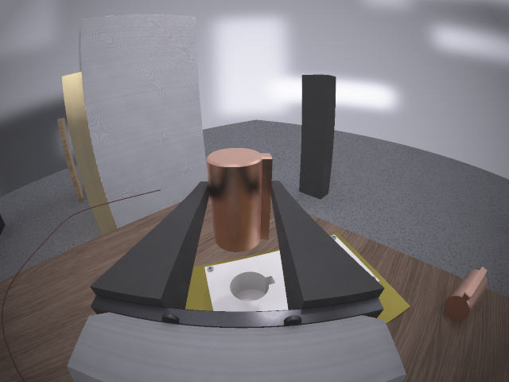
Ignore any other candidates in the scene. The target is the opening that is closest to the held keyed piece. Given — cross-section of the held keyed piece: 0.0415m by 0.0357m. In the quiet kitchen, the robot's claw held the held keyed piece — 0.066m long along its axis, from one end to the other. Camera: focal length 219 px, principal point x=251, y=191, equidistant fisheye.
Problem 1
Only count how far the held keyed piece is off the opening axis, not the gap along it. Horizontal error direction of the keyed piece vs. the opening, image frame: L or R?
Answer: L

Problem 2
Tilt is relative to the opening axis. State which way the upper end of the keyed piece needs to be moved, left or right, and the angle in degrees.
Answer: Left, 2 degrees

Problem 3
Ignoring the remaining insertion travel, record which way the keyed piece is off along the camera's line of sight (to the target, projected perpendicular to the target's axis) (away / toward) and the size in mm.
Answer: Away, 2 mm

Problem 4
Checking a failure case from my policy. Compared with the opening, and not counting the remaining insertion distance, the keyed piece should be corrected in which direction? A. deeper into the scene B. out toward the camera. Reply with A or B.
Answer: B

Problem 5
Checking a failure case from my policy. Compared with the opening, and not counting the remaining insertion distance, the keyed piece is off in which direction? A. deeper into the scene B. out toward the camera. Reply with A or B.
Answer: A

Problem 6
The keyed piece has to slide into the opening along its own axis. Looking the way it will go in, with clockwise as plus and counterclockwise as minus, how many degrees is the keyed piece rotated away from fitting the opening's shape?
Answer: +16°

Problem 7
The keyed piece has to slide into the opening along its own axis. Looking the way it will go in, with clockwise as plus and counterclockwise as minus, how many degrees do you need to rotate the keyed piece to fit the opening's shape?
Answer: -16°

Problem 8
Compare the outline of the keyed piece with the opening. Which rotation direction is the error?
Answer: Clockwise

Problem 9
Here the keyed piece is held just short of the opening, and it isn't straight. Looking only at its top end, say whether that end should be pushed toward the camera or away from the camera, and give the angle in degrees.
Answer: Away from the camera, 2°

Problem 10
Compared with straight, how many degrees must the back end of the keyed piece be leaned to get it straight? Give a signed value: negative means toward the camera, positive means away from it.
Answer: +2°
